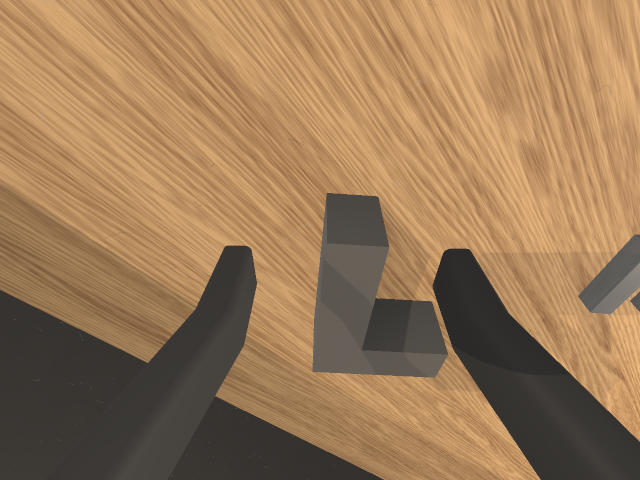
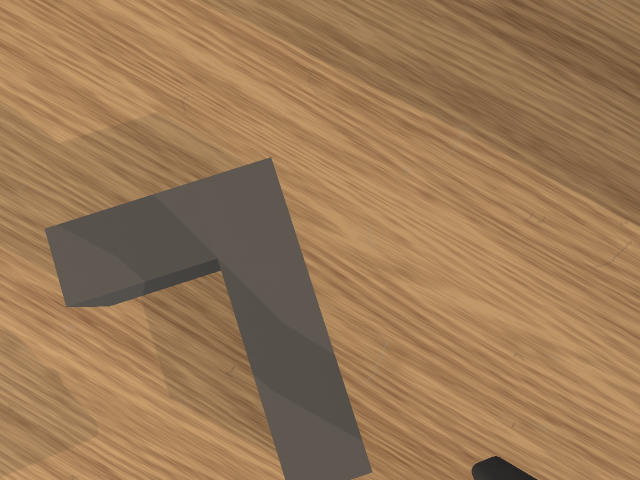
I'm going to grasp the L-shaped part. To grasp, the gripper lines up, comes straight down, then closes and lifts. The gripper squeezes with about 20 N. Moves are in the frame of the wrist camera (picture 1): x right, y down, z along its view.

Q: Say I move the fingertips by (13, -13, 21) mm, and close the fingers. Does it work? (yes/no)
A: no

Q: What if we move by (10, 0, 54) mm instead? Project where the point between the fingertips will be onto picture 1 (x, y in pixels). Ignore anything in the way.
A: (359, 258)

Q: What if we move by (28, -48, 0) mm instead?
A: (440, 107)

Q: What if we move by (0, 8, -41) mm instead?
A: (363, 334)
